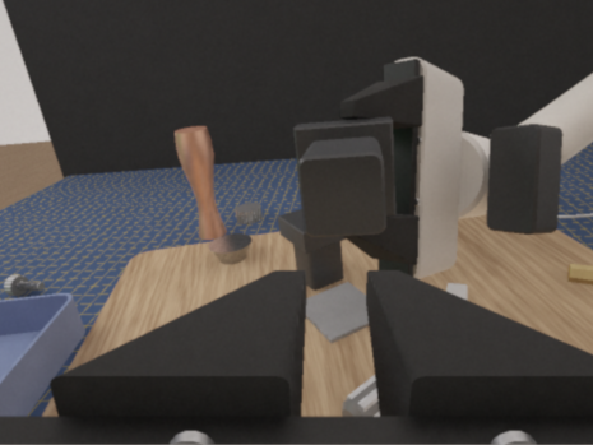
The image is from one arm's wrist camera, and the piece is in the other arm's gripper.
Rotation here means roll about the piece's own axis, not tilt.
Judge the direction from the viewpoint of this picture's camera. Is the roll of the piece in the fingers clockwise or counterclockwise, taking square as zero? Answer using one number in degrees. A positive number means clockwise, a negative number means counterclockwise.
-5.0

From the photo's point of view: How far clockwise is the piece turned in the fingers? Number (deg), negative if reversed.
-5.0
